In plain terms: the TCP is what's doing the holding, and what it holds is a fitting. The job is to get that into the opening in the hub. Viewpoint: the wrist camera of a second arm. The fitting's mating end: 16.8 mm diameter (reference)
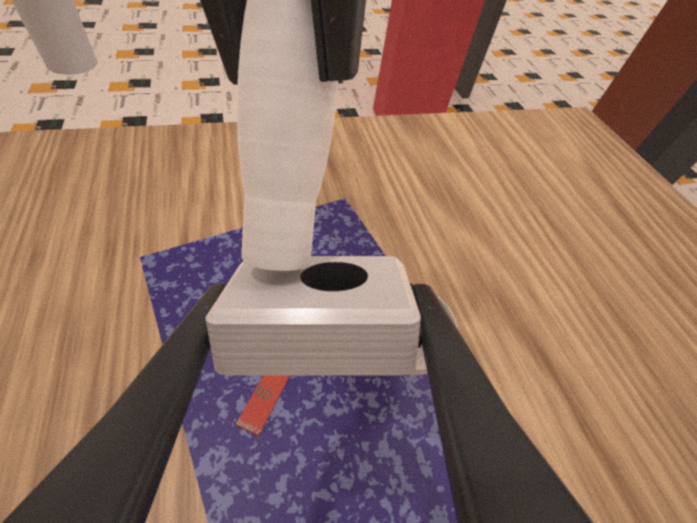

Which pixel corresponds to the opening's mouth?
(334, 275)
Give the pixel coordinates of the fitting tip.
(276, 261)
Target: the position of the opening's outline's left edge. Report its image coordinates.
(300, 277)
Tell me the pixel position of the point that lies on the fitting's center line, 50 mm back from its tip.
(292, 38)
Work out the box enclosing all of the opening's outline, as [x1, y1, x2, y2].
[300, 261, 368, 291]
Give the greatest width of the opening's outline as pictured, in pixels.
68 px
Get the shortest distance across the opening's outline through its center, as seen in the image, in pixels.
30 px
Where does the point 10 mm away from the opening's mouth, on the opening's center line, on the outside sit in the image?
(333, 238)
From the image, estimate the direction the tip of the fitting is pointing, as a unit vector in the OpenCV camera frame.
[-0.12, 0.96, 0.25]
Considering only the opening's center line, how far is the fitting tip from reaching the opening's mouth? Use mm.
4 mm
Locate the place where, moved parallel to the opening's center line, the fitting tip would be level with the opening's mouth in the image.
(277, 276)
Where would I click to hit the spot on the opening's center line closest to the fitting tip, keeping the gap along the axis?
(334, 260)
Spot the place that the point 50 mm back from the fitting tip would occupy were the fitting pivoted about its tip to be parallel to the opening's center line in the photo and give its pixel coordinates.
(256, 26)
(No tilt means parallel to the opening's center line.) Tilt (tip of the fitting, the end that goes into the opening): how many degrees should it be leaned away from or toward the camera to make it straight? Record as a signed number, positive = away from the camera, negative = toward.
8°
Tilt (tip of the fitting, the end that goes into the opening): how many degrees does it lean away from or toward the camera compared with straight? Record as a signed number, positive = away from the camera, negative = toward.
-8°
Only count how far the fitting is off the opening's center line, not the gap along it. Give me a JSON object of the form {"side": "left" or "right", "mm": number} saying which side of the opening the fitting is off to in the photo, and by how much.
{"side": "left", "mm": 14}
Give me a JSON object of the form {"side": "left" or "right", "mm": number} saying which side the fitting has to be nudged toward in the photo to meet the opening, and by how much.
{"side": "right", "mm": 14}
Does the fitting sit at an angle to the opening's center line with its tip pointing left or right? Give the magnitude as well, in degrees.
left, 8 degrees
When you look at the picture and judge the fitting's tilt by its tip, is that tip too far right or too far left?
The tip is too far left.
